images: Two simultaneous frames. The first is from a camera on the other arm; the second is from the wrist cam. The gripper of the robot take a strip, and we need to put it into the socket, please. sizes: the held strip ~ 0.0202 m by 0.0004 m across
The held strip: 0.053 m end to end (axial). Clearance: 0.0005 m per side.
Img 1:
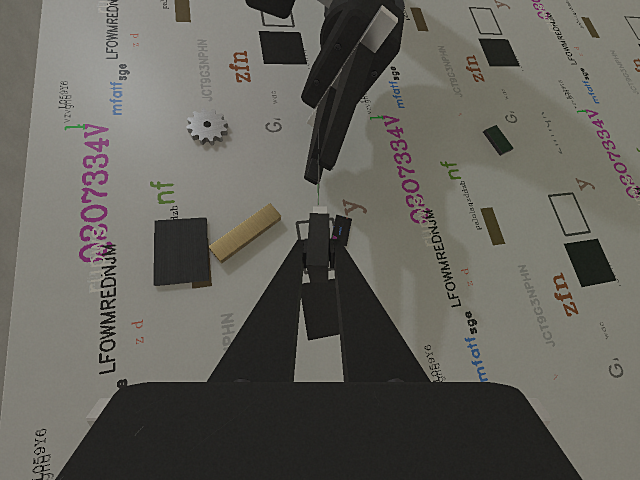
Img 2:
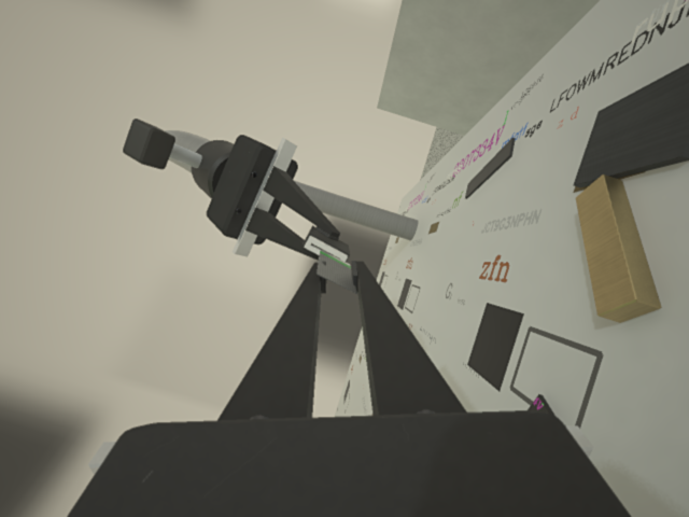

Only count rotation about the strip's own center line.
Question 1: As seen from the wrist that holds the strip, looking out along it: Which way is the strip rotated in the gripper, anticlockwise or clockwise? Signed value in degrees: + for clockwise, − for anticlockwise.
30
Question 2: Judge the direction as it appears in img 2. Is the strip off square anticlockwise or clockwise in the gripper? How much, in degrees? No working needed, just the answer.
Clockwise, 30 degrees
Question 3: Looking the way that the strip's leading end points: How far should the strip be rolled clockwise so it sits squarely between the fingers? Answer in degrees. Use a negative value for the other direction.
-30
